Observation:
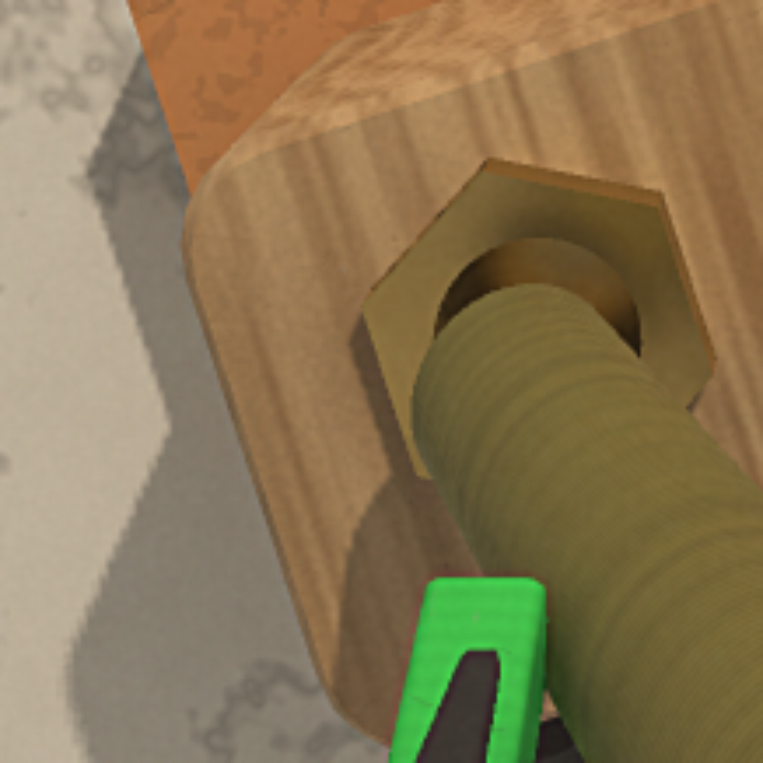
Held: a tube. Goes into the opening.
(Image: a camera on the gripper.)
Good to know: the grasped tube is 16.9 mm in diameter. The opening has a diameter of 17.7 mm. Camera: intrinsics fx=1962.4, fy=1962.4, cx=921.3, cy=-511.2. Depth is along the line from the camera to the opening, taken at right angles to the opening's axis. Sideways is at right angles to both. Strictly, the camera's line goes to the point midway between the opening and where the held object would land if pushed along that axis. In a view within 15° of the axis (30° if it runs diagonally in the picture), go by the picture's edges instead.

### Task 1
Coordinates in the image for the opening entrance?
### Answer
(537, 341)
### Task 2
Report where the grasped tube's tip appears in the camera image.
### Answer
(517, 393)
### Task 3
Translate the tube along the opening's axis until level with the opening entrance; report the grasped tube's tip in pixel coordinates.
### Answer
(537, 341)
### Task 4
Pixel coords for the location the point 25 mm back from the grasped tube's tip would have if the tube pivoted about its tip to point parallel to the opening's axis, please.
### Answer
(451, 564)
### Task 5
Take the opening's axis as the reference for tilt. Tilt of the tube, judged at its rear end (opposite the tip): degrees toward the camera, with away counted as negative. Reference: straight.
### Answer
13°
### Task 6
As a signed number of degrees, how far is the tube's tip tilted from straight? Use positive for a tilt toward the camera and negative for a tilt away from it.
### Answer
-13°
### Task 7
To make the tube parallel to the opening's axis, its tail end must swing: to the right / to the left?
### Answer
left
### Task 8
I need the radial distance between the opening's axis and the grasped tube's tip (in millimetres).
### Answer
0.0
